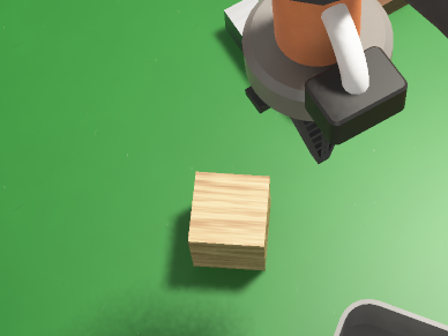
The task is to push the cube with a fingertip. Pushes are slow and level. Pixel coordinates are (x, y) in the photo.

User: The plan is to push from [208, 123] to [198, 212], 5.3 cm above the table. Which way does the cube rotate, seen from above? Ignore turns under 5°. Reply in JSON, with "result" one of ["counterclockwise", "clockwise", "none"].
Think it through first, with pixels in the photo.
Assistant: In the photo, it goes mostly down.
The center of mass is at [231, 221]. Projected to the push's height, it's at [229, 211].
The push's line passes left of the center of mass.
Pushing down, left of the center of mass, turns it counterclockwise.
Answer: {"result": "counterclockwise"}
